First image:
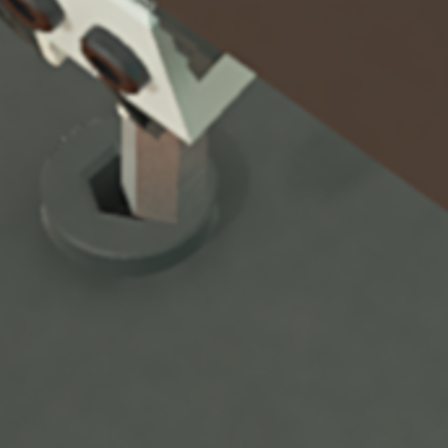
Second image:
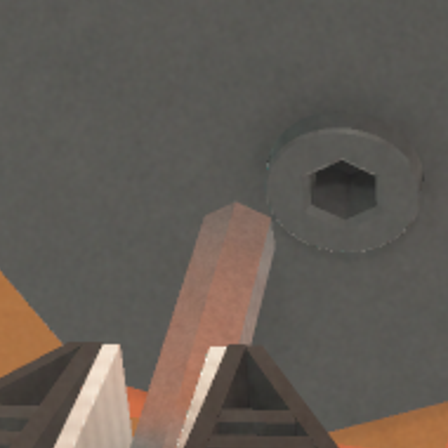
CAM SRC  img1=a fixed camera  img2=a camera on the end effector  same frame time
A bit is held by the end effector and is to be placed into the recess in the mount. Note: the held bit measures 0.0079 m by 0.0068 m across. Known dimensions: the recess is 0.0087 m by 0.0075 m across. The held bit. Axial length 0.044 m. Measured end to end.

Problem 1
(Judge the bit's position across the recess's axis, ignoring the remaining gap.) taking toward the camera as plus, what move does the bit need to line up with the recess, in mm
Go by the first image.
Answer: -9.9 mm

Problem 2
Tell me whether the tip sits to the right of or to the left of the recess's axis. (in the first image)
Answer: right

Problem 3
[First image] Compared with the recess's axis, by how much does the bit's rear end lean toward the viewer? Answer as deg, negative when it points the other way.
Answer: 1
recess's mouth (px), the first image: [128, 182]
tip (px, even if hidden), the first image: [163, 193]
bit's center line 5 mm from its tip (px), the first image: [164, 162]
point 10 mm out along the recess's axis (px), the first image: [124, 122]
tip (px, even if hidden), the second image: [241, 228]
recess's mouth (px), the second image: [342, 194]
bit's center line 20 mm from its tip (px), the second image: [200, 371]
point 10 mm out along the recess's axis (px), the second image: [335, 252]
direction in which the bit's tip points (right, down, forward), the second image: [0.06, -0.65, 0.75]
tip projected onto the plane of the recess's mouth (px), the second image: [256, 162]
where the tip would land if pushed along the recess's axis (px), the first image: [167, 261]
